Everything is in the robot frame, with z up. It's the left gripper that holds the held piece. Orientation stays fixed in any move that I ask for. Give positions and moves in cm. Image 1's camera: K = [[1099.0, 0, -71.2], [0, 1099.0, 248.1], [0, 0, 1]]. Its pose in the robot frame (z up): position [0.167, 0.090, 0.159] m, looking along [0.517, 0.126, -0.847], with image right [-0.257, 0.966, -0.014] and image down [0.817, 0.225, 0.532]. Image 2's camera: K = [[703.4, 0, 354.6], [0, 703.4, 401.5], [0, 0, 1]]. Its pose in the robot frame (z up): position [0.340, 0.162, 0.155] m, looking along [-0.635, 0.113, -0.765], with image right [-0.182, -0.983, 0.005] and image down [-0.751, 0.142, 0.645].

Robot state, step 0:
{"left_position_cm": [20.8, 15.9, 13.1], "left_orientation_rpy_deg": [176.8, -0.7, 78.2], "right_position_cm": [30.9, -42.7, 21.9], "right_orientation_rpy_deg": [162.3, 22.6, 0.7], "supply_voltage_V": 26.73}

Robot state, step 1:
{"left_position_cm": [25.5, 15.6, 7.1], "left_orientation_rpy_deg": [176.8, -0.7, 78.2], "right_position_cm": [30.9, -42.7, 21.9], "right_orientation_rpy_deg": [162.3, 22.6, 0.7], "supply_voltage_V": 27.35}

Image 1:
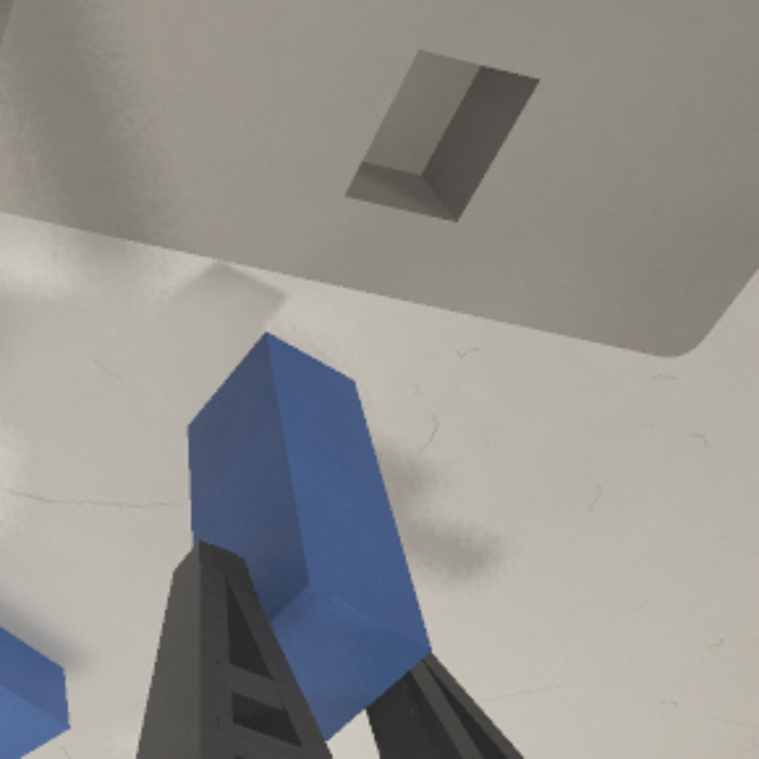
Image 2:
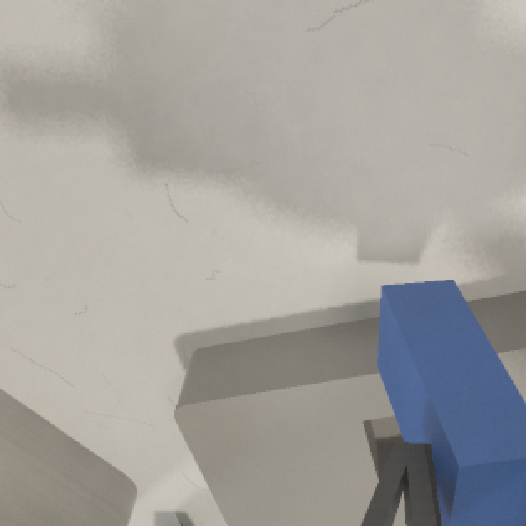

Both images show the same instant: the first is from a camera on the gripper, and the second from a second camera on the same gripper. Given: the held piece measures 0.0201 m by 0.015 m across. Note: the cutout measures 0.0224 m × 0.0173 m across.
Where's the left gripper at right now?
[25.5, 15.6, 7.1]

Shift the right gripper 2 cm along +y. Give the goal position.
[30.9, -40.7, 21.9]

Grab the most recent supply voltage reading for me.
27.35 V

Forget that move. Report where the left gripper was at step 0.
[20.8, 15.9, 13.1]
